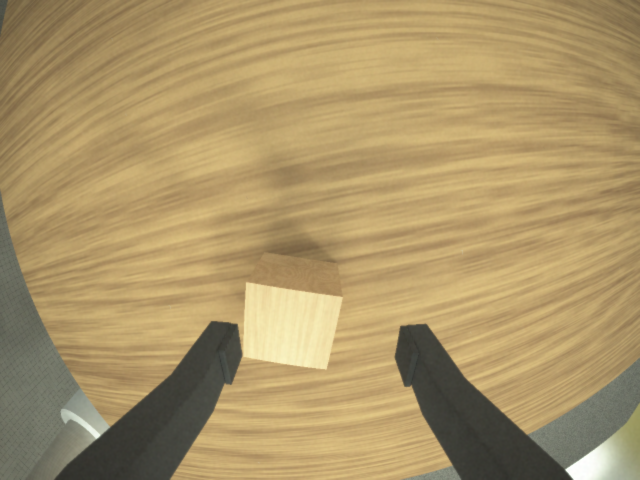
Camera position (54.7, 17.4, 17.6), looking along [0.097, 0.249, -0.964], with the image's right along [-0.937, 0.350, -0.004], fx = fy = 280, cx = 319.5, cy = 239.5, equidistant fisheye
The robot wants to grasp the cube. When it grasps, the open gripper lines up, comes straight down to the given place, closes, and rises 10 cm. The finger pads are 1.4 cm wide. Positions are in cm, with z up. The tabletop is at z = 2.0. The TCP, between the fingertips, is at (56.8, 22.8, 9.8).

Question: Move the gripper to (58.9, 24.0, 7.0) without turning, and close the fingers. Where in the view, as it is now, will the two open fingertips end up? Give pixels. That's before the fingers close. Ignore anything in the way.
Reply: (228, 335) and (345, 339)

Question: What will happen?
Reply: The fingers miss it, and close on air.

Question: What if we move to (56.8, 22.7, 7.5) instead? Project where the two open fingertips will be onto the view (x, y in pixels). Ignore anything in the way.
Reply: (252, 306) and (383, 307)

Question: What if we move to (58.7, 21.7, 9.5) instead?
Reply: (185, 322) and (334, 331)

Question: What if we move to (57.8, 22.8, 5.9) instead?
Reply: (243, 297) and (358, 300)

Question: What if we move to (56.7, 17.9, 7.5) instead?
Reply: (205, 198) and (349, 198)

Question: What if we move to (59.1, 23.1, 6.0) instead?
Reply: (223, 310) and (334, 314)
